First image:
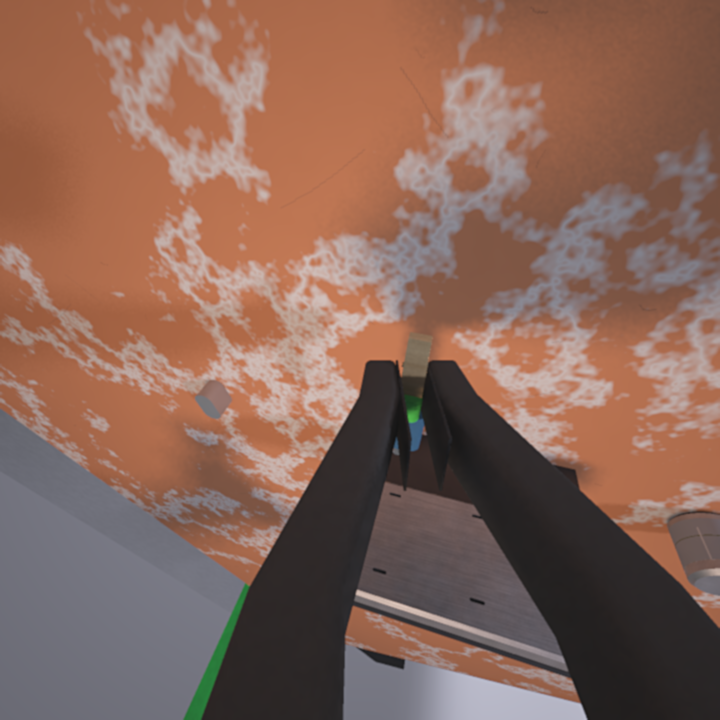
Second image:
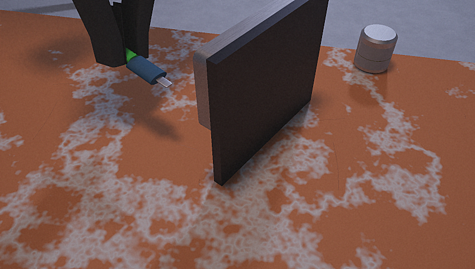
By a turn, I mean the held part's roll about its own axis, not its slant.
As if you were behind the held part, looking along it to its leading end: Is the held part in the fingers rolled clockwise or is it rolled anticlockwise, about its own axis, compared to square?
Clockwise
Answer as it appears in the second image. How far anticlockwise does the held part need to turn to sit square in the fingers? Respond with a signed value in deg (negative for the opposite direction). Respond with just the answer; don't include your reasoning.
-16
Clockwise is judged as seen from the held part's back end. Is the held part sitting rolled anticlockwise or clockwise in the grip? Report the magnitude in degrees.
16° clockwise
